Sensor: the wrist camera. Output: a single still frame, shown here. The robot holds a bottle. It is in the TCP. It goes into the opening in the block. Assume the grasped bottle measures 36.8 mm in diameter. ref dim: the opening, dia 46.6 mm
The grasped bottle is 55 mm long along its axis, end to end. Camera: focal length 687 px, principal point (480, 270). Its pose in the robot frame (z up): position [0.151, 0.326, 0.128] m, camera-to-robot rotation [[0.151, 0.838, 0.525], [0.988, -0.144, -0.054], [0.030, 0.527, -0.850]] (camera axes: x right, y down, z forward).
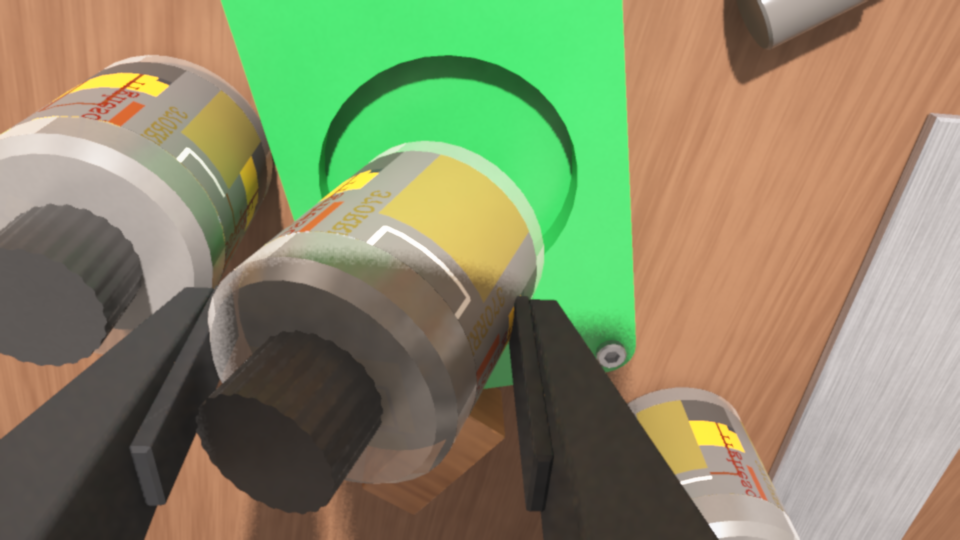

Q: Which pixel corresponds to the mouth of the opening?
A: (449, 185)
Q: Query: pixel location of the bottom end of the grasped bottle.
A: (447, 235)
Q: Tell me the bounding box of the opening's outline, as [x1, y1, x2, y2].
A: [319, 55, 577, 293]
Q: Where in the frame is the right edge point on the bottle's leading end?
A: (535, 255)
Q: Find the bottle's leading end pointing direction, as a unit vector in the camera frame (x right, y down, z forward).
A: [0.35, -0.50, 0.79]
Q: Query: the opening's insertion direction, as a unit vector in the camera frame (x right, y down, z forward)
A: [-0.03, -0.53, 0.85]
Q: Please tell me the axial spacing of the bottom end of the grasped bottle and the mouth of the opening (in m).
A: 0.0063 m
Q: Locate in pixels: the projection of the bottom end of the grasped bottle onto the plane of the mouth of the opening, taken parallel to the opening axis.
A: (447, 219)
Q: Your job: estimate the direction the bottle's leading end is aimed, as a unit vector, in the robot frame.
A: [0.05, 0.37, -0.93]
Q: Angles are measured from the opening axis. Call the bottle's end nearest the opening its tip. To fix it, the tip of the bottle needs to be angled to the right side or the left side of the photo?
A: It needs to be angled to the left side.
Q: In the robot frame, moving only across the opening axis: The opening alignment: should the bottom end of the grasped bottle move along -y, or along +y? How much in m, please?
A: +y, 0.0014 m
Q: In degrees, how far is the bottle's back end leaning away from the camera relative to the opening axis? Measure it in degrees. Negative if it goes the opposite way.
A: 1
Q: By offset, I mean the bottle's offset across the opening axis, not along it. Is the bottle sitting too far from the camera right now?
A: Yes
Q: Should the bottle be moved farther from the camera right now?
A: No
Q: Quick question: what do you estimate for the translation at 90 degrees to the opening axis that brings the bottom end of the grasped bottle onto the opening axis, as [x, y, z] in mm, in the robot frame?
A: [-6.7, 1.4, 0.0]
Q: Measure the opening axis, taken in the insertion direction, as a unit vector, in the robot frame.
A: [0.00, 0.00, -1.00]
